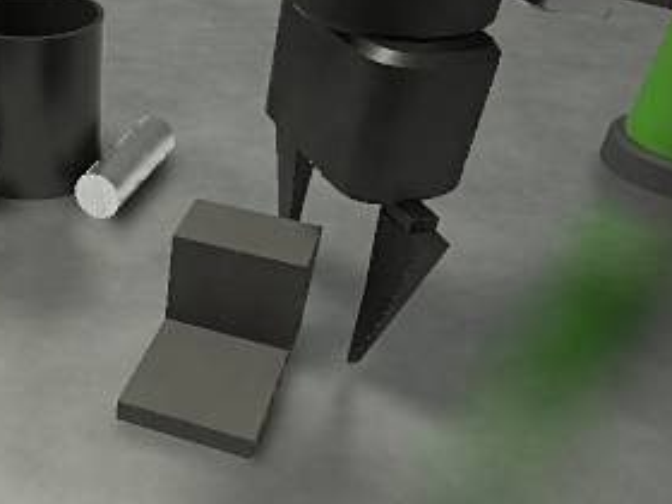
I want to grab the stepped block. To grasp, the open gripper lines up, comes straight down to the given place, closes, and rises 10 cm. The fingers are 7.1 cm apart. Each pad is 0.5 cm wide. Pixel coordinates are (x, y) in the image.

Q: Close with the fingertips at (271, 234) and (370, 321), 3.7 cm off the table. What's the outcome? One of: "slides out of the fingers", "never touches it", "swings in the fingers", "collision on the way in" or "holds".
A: slides out of the fingers
